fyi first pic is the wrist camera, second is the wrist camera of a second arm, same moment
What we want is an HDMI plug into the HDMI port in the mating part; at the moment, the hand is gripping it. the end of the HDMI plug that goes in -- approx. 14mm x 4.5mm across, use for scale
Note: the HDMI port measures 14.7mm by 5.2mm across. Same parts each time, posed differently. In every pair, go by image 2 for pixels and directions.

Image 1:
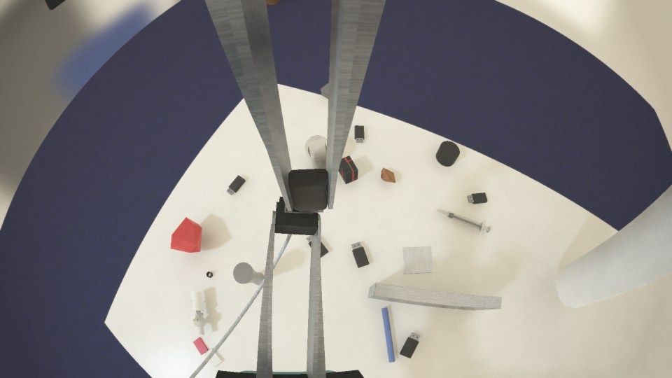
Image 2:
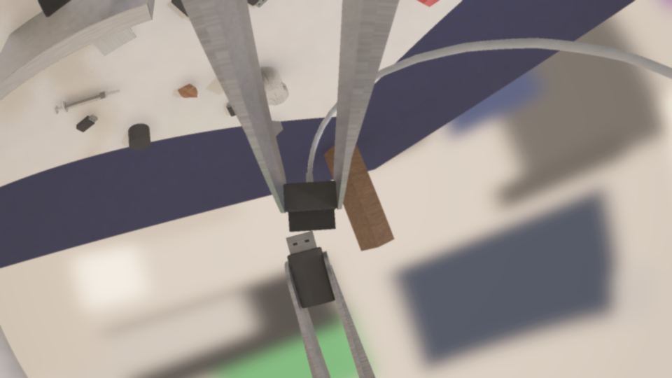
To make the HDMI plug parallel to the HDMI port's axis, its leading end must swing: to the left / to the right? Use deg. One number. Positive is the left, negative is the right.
-11

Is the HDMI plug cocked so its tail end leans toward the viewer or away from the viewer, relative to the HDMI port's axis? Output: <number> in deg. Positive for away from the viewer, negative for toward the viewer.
-3
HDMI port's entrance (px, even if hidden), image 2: [312, 230]
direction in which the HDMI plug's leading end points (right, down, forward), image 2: [-0.27, -0.95, 0.15]

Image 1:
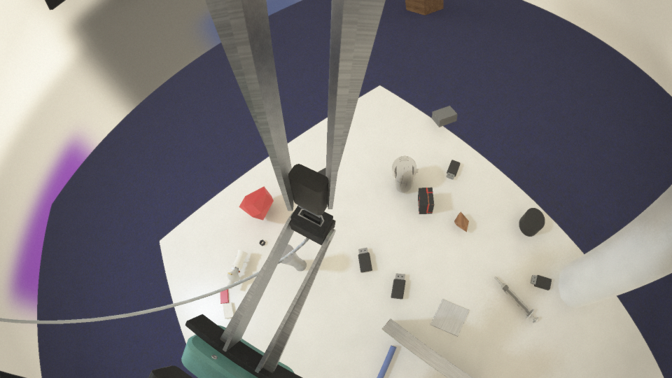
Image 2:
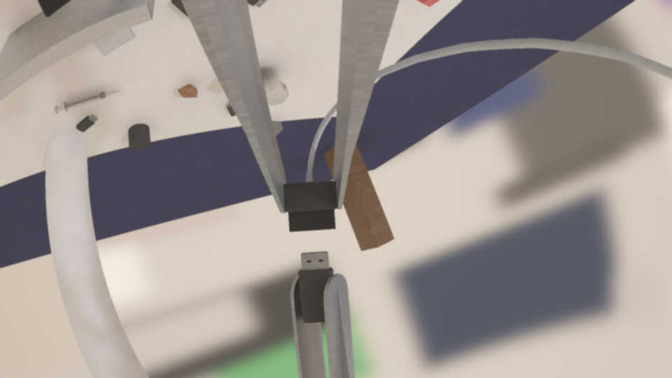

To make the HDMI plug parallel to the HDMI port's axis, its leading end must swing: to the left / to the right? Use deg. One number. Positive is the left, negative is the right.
0

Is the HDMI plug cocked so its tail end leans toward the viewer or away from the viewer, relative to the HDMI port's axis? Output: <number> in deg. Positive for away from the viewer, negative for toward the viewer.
0
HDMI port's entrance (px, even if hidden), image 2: [312, 230]
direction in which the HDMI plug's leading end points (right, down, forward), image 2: [-0.07, -0.99, 0.12]

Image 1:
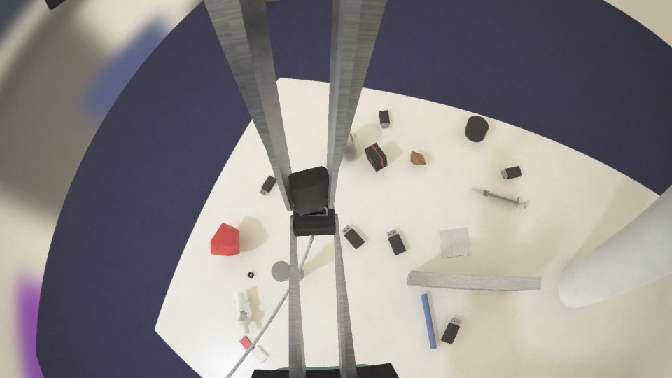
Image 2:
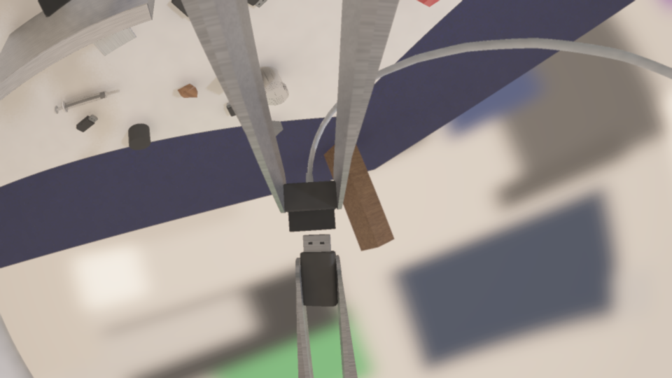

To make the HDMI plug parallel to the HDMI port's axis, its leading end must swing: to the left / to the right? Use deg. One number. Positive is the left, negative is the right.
+1

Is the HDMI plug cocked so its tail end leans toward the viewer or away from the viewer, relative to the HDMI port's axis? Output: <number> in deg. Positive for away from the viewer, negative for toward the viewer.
0
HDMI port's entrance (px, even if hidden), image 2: [312, 230]
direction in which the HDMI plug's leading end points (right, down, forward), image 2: [-0.05, -0.99, 0.12]

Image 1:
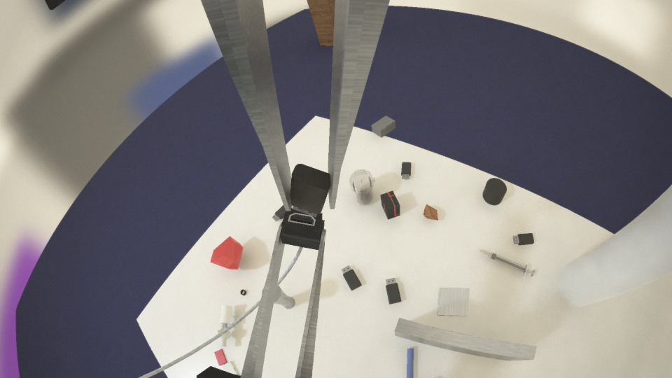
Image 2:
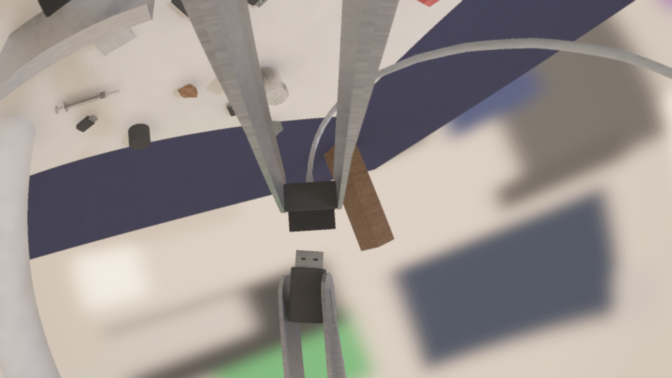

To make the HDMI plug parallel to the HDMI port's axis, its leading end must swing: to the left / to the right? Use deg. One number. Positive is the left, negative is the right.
+8

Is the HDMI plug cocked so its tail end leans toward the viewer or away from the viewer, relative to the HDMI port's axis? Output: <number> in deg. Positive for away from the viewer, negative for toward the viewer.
-7
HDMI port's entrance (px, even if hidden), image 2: [312, 230]
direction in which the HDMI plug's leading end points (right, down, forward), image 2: [0.05, -0.97, 0.25]

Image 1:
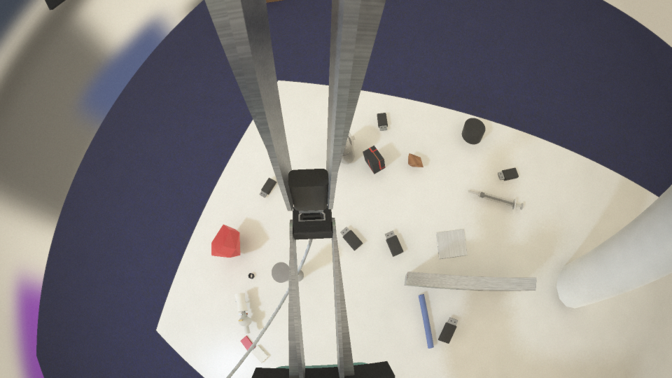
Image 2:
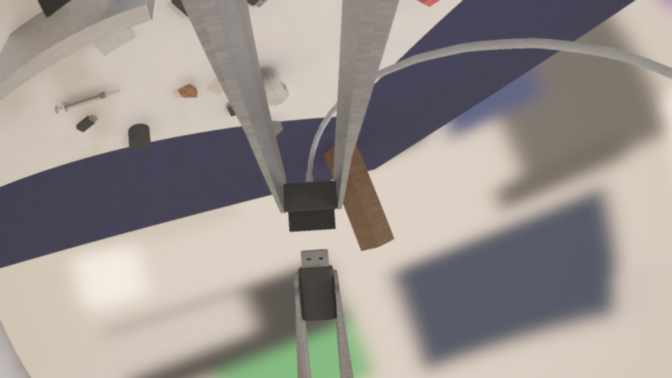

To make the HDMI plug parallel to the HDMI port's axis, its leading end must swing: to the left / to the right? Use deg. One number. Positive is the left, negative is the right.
0

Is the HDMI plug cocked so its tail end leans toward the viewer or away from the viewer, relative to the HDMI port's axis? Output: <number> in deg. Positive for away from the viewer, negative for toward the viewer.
0
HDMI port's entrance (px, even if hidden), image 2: [312, 230]
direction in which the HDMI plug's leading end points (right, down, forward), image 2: [-0.07, -0.99, 0.12]

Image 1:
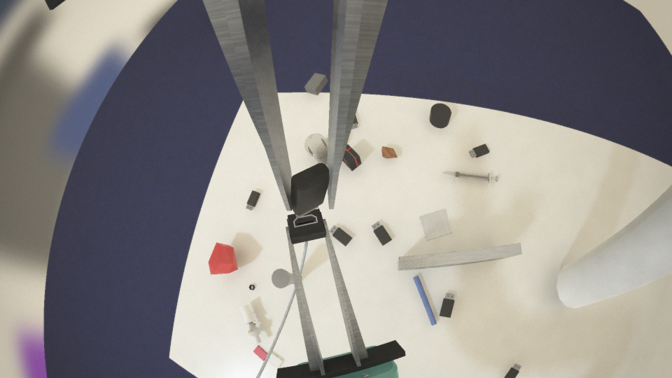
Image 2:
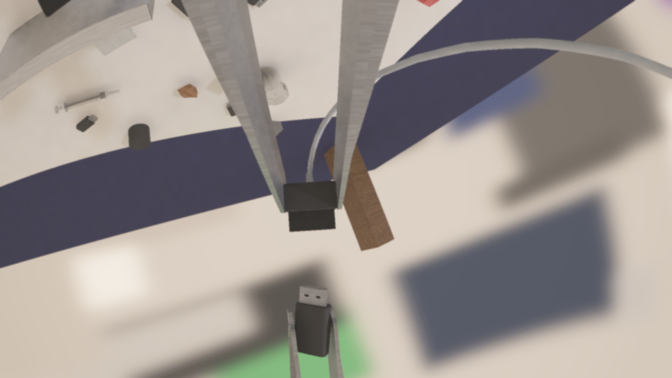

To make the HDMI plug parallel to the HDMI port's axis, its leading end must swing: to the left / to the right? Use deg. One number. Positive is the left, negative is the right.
+7
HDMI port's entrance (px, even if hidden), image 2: [312, 230]
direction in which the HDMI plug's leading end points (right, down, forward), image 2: [0.05, -0.99, 0.12]
